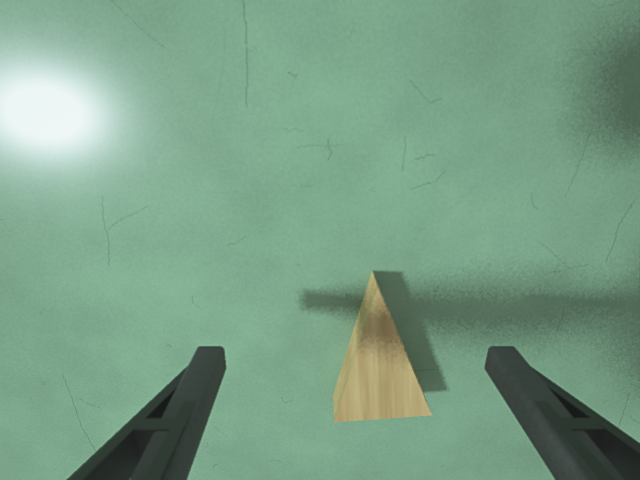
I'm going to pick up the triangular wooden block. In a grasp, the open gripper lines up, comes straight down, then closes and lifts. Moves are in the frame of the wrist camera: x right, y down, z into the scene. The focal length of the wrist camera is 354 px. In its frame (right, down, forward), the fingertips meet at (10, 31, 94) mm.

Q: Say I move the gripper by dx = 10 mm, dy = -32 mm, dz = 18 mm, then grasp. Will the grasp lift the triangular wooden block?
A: No

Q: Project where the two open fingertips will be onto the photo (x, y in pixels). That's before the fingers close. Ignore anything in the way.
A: (273, 237) and (491, 237)

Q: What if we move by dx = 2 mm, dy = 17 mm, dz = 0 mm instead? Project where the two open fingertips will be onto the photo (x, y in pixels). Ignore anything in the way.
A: (234, 421) and (493, 420)

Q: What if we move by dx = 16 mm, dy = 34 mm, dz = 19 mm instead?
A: (292, 444) and (507, 444)
